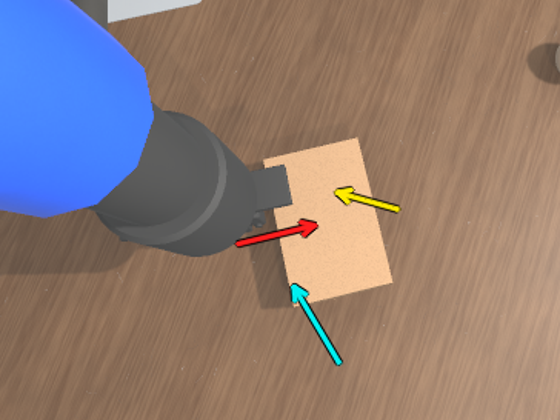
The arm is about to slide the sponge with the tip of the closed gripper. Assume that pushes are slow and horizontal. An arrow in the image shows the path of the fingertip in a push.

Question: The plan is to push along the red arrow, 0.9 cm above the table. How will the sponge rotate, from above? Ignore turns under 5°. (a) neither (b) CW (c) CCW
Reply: a
